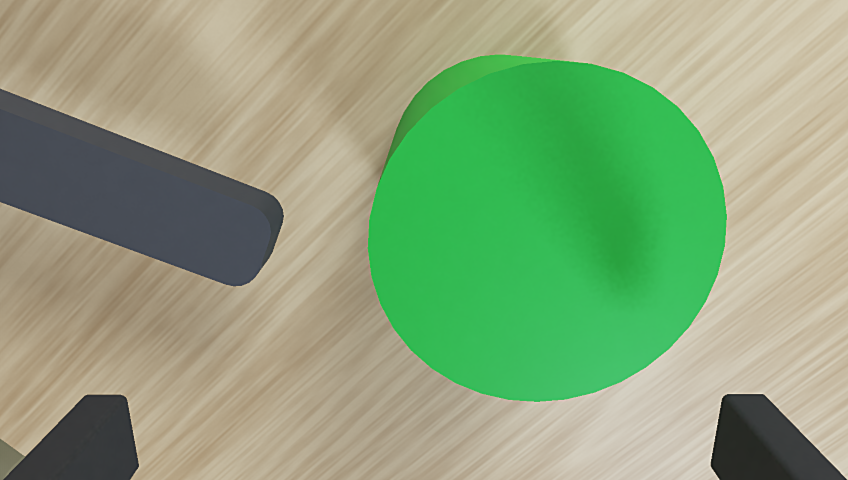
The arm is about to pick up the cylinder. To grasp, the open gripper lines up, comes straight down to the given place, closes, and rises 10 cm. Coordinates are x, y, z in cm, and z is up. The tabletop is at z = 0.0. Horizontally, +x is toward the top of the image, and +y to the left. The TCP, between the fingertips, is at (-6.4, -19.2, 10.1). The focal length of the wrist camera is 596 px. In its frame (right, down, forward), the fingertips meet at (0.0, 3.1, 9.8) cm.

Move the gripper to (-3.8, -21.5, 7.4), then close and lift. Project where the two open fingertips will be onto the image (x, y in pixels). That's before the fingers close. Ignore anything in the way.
(297, 231) and (787, 230)

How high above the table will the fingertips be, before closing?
7.4 cm

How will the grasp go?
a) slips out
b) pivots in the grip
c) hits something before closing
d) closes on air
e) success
e
